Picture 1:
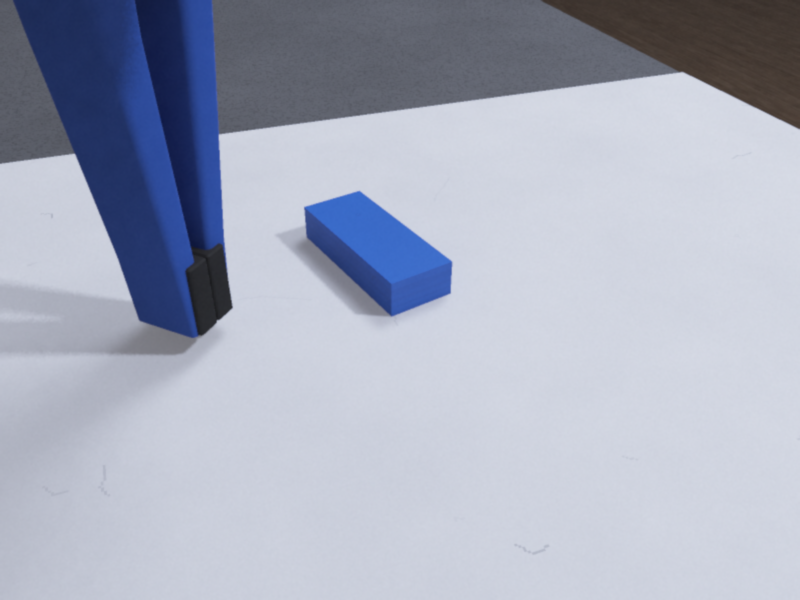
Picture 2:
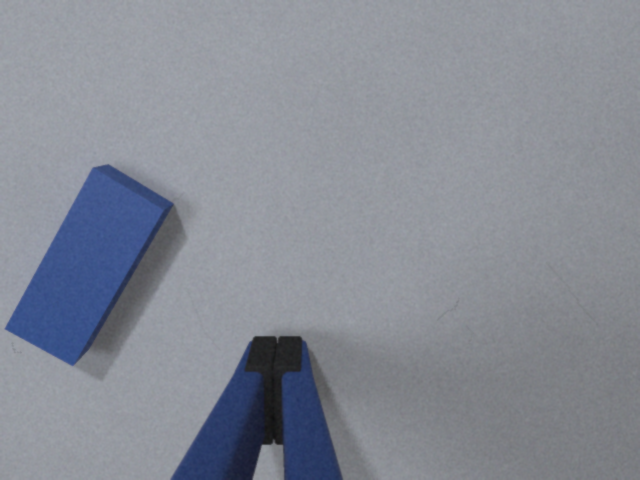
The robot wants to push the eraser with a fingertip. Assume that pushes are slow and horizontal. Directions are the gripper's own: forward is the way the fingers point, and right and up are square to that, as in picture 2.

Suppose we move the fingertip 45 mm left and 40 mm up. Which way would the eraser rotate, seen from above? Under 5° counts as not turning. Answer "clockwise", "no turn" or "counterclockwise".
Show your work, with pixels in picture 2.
The push goes from [278, 371] to [119, 241].
In picture 2, it goes mostly left.
The center of mass is at [90, 265].
The push's line passes above the center of mass.
Pushing left, above the center of mass, turns it counterclockwise.
Answer: counterclockwise
